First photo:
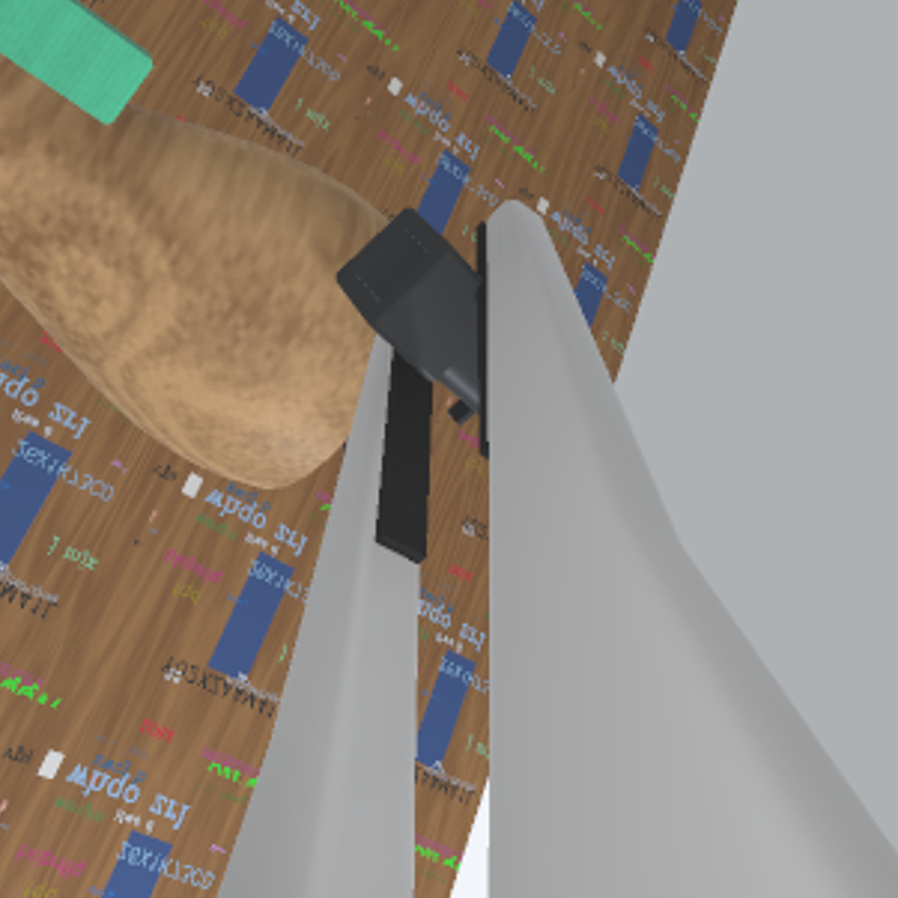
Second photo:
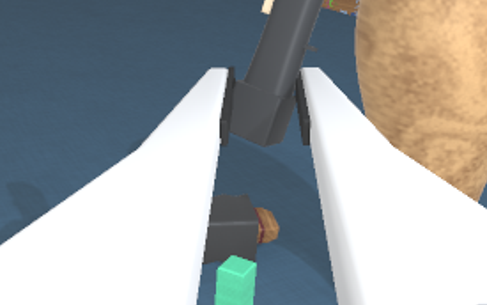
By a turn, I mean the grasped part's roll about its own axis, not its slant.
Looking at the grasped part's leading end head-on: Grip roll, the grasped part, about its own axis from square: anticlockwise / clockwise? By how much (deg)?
23° anticlockwise
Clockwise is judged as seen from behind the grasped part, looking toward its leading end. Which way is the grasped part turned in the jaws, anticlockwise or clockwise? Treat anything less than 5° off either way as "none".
clockwise
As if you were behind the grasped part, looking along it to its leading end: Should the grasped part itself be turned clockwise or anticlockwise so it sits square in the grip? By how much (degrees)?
23° anticlockwise
